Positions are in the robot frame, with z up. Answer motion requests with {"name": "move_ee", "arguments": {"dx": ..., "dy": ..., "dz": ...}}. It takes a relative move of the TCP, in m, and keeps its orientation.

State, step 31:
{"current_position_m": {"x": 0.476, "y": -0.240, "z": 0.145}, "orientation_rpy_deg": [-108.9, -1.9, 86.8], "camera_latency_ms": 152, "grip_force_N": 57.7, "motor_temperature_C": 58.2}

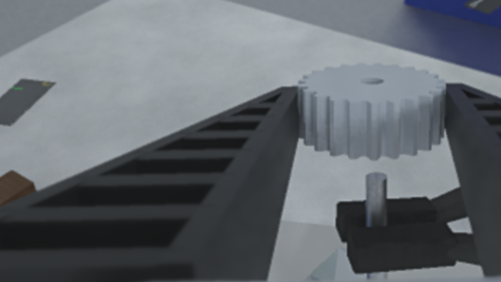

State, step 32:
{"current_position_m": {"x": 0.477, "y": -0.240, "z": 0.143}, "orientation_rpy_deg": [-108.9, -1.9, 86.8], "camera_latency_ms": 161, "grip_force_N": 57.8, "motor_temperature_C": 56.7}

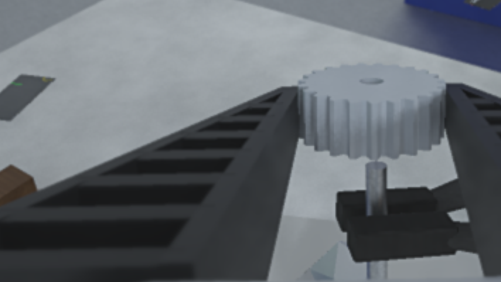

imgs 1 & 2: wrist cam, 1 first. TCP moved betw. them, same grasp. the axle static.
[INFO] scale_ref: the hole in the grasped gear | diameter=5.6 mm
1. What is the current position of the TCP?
{"x": 0.477, "y": -0.240, "z": 0.143}
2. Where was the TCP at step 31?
{"x": 0.476, "y": -0.240, "z": 0.145}
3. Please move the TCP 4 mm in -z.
{"name": "move_ee", "arguments": {"dx": 0.000, "dy": 0.000, "dz": -0.004}}
